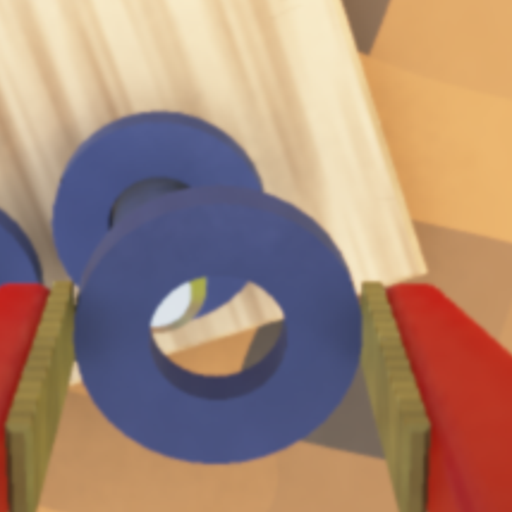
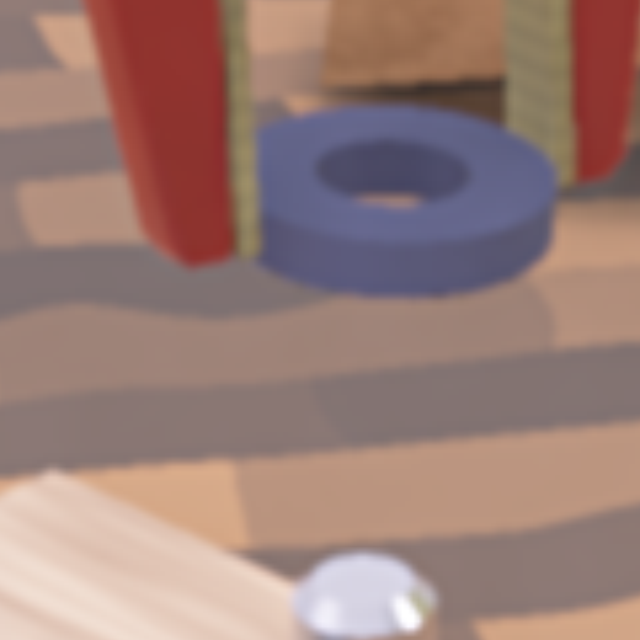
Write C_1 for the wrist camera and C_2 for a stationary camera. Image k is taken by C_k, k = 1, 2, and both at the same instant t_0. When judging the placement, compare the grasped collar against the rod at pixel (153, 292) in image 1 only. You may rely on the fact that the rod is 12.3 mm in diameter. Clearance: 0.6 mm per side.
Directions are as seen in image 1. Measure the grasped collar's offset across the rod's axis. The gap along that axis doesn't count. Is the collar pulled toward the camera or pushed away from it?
pulled
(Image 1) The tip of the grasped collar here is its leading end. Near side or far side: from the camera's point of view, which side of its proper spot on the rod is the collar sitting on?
Near side
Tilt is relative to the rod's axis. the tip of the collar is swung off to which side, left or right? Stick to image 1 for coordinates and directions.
left
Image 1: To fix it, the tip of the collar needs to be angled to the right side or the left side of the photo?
It needs to be angled to the right side.
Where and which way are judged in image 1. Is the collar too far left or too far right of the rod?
right
